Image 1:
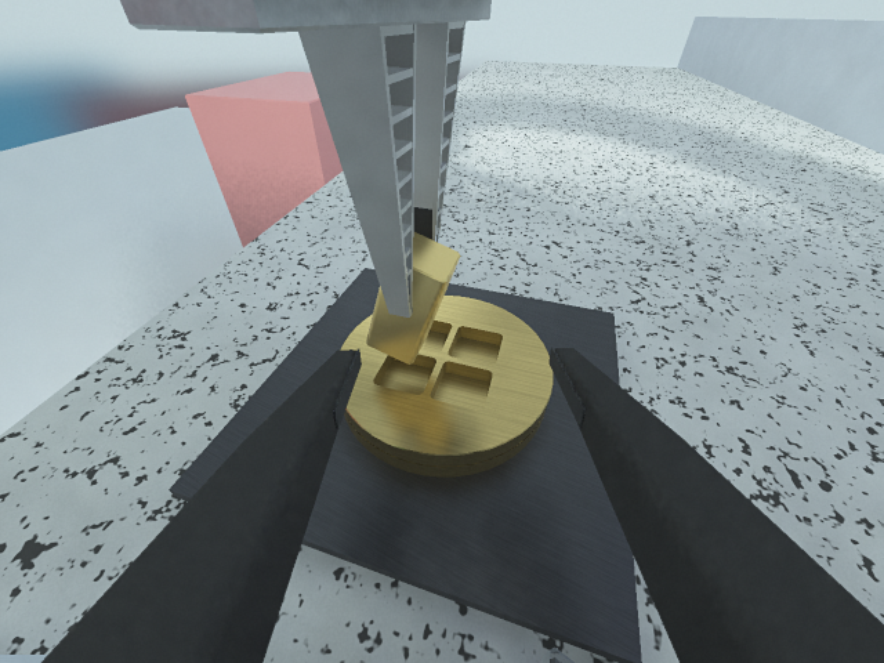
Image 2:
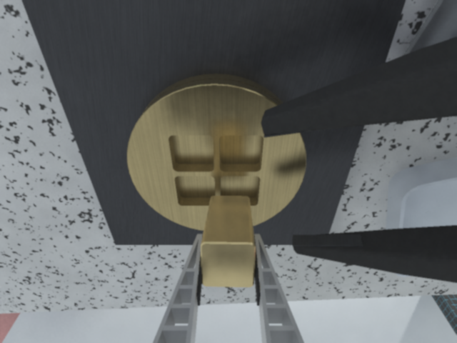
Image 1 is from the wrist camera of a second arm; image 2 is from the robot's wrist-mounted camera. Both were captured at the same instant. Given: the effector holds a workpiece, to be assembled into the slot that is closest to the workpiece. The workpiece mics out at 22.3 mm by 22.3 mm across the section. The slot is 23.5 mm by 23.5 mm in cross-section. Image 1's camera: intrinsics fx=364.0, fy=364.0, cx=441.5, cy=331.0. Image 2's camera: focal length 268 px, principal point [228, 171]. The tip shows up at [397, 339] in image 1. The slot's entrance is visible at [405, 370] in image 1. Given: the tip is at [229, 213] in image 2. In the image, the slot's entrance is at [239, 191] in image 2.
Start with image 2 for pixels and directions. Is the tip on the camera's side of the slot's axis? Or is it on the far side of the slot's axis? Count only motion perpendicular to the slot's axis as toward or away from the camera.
Far side
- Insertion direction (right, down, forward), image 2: [0.00, -0.59, 0.81]
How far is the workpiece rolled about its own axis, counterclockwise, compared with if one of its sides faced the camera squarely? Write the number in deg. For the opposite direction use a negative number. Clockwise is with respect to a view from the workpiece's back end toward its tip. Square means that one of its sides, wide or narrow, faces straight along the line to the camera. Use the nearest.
2
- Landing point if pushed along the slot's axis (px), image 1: [399, 359]
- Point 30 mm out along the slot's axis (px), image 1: [401, 319]
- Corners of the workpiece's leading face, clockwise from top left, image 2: [211, 196], [248, 196], [247, 229], [211, 228]
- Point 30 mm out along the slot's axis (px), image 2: [241, 229]
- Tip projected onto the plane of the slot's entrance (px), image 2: [229, 198]
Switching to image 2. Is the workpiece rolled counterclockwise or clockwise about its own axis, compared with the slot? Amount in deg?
0°
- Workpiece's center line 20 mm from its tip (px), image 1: [408, 307]
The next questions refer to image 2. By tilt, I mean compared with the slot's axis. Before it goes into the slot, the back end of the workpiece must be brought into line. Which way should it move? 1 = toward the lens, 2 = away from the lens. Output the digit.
2
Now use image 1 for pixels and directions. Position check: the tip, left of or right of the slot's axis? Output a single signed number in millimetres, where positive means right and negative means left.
-2.4
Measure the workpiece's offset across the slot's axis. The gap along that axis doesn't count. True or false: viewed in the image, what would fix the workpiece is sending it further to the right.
True
